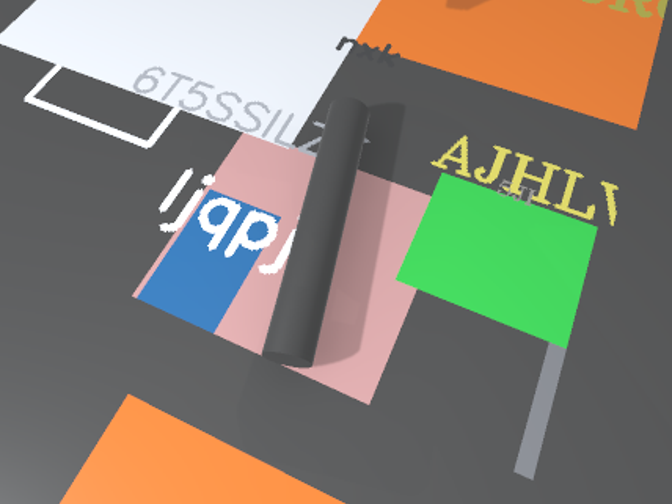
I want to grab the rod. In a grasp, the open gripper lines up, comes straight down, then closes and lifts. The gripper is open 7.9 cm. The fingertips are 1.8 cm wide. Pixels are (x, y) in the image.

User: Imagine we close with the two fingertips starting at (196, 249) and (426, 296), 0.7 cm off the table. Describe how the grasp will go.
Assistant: It's held firmly, and lifts cleanly.
